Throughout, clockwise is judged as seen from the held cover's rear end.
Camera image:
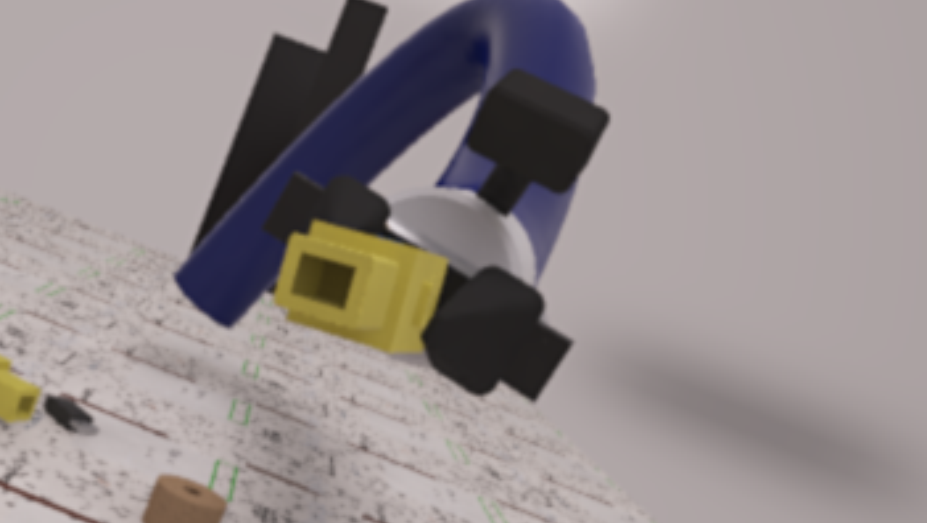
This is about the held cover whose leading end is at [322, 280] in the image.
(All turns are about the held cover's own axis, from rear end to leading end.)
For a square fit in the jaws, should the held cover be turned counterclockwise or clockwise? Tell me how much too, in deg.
16° counterclockwise
